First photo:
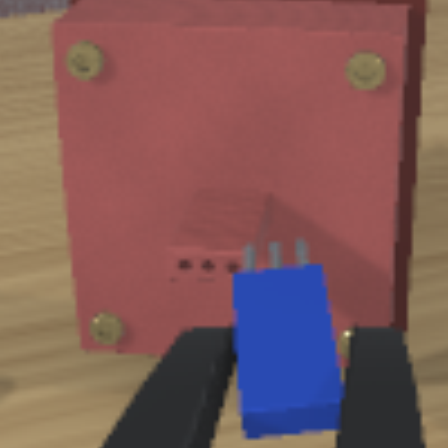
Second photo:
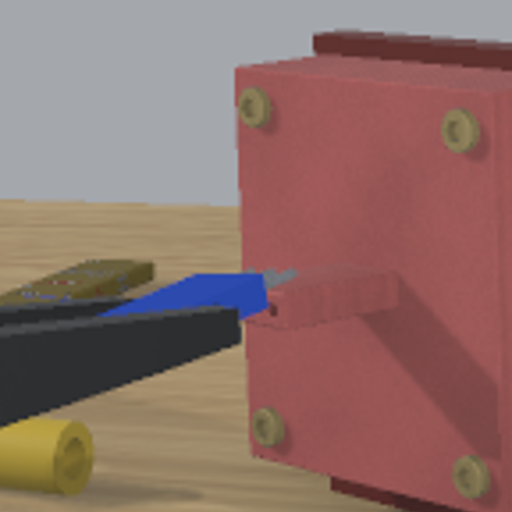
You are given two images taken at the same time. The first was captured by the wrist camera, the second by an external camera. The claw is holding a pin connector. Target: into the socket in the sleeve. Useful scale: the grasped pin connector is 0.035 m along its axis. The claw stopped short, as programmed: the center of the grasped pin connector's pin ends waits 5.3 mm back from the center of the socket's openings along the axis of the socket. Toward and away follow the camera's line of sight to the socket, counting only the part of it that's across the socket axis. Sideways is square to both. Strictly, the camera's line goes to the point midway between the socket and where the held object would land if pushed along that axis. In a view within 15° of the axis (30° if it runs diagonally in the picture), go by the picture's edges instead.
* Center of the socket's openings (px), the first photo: (208, 267)
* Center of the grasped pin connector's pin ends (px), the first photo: (274, 245)
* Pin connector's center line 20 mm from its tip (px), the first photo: (284, 337)
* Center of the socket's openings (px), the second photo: (255, 307)
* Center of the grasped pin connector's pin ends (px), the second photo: (272, 272)
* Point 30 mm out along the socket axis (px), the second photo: (81, 342)
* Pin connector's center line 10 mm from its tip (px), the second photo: (225, 293)
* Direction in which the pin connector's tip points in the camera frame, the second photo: [0.66, -0.24, 0.71]
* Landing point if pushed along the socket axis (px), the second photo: (302, 266)
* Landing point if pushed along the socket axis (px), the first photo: (279, 228)
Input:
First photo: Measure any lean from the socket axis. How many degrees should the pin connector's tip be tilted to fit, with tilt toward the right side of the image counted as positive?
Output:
13°
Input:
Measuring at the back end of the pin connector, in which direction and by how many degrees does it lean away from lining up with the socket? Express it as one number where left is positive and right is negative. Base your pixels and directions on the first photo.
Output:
-13°
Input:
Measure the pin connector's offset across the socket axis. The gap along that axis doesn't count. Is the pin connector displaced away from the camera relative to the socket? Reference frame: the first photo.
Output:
No
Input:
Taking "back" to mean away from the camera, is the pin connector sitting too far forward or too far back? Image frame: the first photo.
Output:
too far forward
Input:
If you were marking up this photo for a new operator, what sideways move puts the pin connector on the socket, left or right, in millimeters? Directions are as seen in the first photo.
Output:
Left, 7.7 mm
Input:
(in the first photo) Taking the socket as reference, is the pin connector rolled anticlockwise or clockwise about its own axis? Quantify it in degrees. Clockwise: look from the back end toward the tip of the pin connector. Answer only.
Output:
4° anticlockwise
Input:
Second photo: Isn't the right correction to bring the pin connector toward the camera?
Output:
No
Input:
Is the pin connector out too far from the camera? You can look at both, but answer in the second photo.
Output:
No
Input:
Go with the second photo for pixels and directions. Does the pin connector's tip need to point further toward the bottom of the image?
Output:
Yes
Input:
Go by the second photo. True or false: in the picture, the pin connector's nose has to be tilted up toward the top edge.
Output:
False
